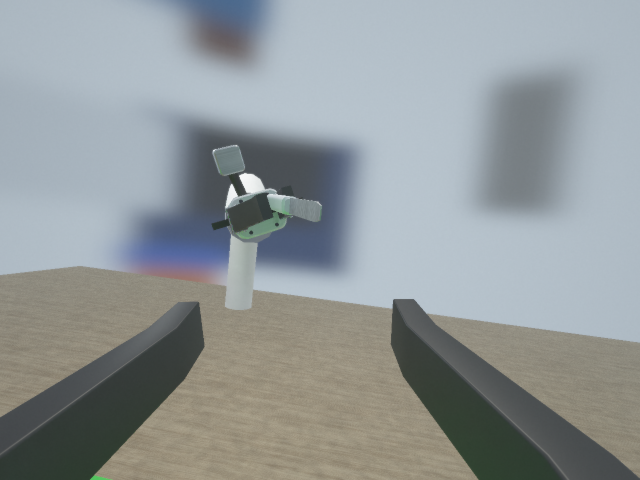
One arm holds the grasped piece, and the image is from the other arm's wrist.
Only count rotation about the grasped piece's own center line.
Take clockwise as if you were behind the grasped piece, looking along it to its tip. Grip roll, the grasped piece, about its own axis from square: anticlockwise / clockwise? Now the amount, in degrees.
19° anticlockwise

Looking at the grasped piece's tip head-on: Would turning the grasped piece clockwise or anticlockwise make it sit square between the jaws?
anticlockwise

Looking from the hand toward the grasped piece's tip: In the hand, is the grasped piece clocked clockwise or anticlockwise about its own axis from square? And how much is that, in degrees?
19° anticlockwise

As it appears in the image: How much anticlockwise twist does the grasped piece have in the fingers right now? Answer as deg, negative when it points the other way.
-19

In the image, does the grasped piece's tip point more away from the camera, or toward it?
toward
